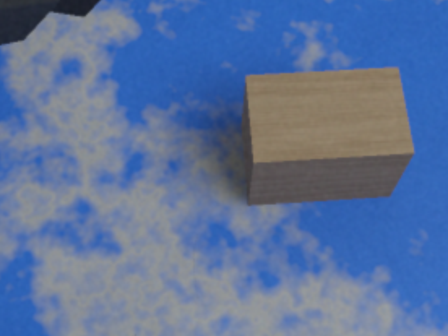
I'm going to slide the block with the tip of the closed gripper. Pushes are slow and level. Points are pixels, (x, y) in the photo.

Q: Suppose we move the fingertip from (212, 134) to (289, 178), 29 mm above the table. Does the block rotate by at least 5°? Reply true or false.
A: true
